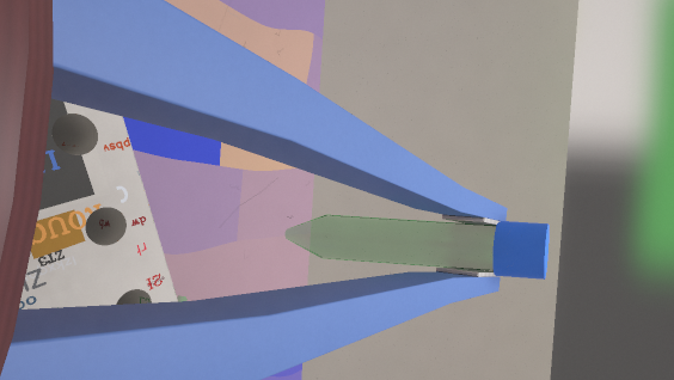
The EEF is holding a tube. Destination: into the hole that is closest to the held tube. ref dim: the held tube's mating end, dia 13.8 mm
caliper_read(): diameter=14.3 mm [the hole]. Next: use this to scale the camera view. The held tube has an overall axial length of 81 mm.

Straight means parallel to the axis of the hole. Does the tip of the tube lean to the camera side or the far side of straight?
It leans to the camera side, by 10.7°.

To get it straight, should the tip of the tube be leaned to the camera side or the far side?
Lean it 10.7° to the far side.

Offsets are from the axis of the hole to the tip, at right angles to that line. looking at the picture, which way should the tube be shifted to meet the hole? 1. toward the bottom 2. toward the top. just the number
1

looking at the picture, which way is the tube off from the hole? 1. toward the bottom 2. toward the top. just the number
2

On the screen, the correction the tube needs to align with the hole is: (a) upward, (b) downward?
(b) downward

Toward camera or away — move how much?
5 mm away from the camera.

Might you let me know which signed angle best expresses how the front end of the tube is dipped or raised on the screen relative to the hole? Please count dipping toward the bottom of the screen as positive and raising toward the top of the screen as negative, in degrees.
+2.1°

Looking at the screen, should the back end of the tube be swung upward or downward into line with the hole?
downward

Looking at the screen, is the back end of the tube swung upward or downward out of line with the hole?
upward
